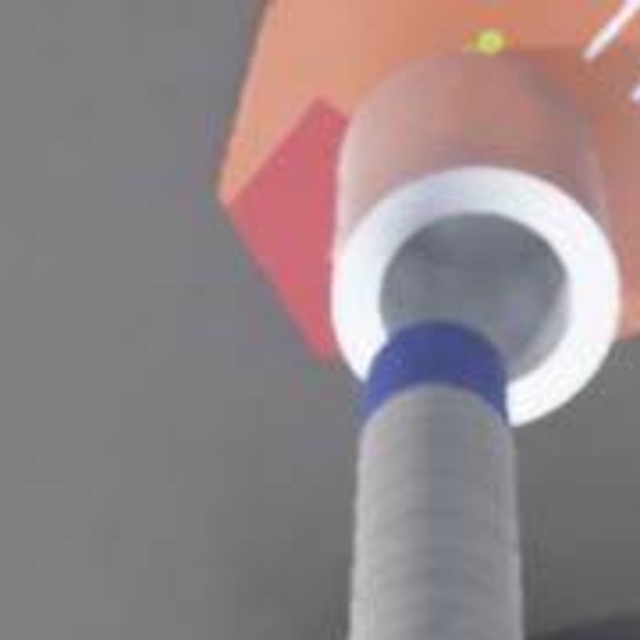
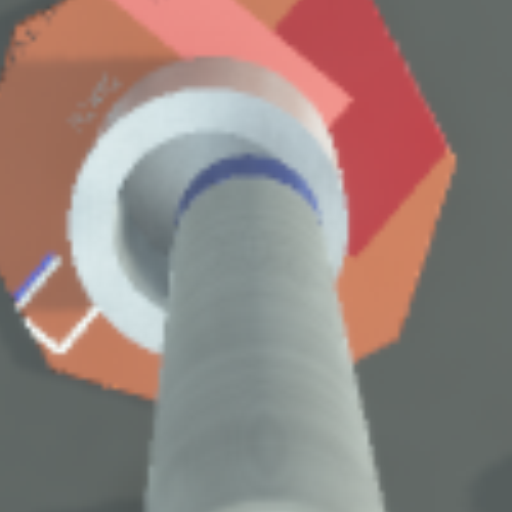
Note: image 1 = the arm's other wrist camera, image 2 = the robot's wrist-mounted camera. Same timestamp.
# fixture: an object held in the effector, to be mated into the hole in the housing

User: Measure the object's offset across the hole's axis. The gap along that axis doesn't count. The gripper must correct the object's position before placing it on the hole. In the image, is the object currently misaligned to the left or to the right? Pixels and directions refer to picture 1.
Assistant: To the left

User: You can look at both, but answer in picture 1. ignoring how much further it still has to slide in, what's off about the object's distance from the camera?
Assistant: it's too far

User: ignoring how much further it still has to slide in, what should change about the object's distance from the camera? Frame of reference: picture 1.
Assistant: make it closer
